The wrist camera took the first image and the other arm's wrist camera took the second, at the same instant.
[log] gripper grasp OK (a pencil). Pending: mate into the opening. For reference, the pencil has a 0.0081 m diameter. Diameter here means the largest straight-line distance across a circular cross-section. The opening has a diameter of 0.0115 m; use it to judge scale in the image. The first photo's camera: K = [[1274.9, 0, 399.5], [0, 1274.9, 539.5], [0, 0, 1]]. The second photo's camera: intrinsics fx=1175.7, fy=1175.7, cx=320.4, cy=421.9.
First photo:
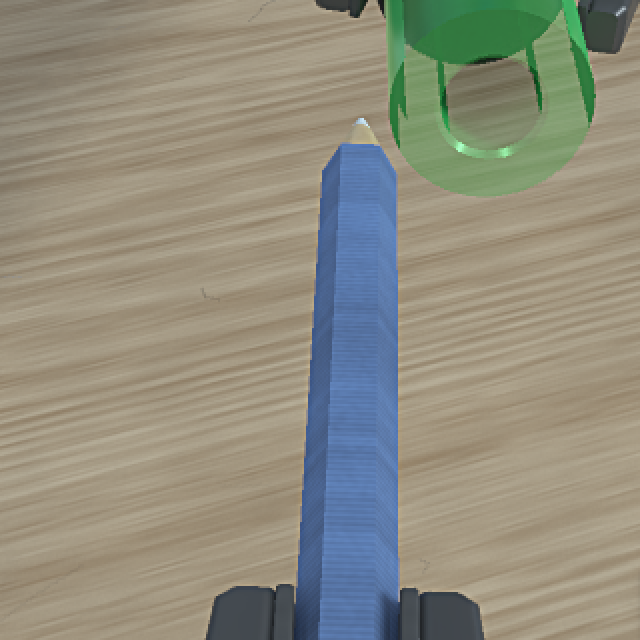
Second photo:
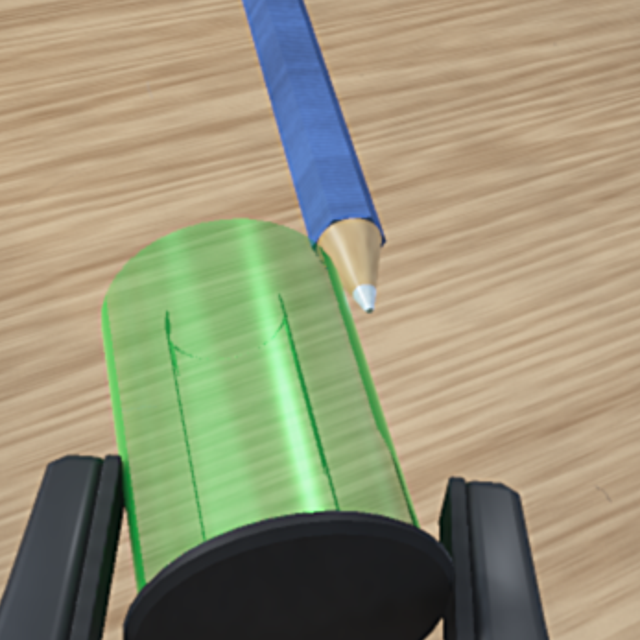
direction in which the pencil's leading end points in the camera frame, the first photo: [0.00, -0.77, 0.64]
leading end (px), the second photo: (369, 310)
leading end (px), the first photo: (361, 120)
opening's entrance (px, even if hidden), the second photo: (223, 313)
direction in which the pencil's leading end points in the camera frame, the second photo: [0.19, 0.75, -0.63]
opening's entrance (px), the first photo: (492, 108)
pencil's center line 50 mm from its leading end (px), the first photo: (352, 438)
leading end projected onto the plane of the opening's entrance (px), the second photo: (370, 311)
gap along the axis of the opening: 0 mm

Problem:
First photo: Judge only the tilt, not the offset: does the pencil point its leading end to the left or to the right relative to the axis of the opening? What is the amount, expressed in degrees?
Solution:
right, 1°

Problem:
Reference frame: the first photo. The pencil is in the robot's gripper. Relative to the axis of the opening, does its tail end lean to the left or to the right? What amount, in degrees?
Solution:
left, 1°
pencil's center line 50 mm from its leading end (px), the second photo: (284, 36)

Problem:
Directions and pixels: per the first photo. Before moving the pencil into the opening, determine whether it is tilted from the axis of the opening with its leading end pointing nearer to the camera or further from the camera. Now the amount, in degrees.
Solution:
nearer, 1°

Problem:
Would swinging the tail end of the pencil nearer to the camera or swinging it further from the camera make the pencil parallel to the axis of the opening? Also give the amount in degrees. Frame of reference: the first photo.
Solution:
nearer, 1°
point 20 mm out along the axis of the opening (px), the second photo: (193, 180)
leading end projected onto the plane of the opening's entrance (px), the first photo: (361, 120)

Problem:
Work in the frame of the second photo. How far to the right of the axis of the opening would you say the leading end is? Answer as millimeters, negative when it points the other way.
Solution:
14

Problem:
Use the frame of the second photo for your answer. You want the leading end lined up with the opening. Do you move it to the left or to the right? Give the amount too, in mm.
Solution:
left, 14 mm
